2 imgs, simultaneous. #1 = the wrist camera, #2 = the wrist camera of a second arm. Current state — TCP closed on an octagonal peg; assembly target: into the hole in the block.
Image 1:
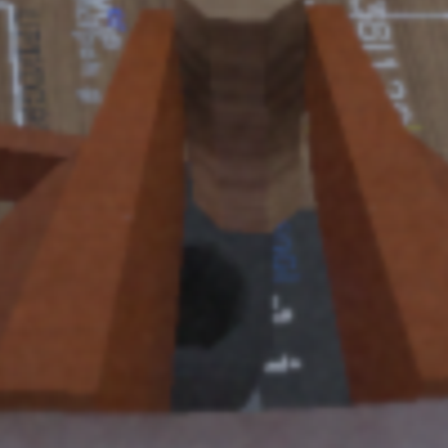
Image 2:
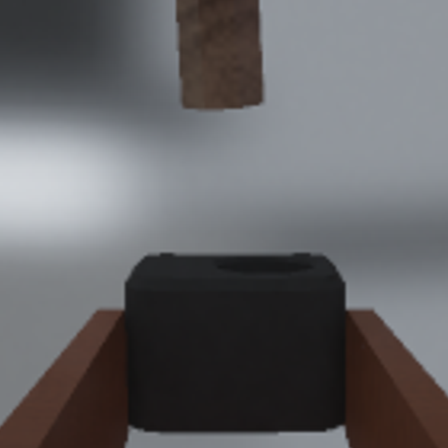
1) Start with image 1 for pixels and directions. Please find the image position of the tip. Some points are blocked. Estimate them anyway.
x=248, y=185
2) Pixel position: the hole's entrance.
x=189, y=294
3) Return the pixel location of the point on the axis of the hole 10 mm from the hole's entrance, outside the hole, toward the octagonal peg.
x=195, y=273
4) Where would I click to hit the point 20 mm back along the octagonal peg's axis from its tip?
x=245, y=116
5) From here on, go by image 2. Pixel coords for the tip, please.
x=223, y=103
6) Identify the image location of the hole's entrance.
x=265, y=263
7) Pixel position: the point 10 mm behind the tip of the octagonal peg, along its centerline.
x=220, y=48
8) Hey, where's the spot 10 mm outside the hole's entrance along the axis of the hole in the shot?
x=265, y=207
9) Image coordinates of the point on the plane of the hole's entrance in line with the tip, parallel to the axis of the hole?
x=224, y=258
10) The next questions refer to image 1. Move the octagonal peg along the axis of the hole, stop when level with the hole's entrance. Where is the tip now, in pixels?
x=226, y=254
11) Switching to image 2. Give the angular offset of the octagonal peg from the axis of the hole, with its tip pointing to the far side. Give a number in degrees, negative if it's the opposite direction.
+8
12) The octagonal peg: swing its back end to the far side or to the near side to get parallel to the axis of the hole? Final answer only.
Far side
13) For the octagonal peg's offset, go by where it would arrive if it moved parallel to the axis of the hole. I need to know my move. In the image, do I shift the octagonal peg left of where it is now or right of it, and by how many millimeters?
Right of it, 7 mm
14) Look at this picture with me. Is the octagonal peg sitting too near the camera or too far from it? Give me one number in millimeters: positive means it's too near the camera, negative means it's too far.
-5 mm
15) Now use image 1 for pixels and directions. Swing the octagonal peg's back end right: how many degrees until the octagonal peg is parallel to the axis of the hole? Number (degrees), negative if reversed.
+9
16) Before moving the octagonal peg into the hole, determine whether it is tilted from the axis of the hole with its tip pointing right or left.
Right
